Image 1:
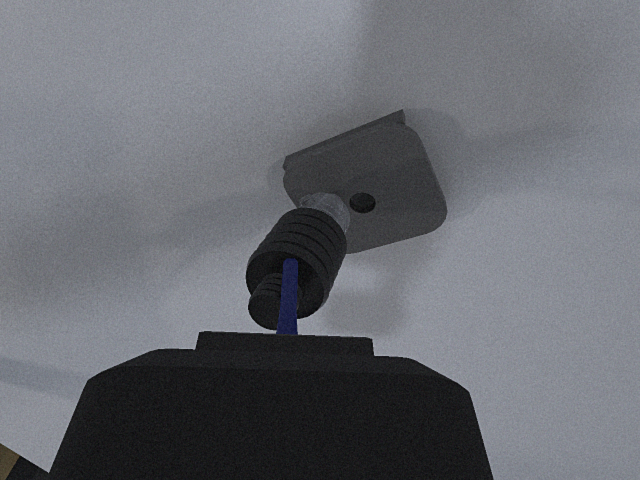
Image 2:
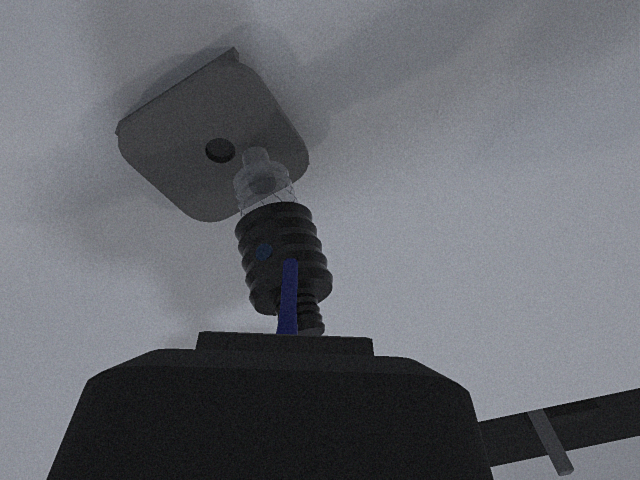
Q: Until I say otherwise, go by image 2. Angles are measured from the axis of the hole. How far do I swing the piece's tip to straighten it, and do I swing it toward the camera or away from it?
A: 13°, away from the camera

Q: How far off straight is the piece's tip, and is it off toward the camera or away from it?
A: 13°, toward the camera

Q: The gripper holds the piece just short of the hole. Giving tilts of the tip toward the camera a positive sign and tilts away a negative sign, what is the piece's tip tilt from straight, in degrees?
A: +13°

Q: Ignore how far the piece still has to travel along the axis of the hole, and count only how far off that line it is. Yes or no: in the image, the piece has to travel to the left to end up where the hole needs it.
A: Yes

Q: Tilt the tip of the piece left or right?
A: Right

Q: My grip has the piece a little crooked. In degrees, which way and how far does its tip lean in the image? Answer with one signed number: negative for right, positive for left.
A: 9°
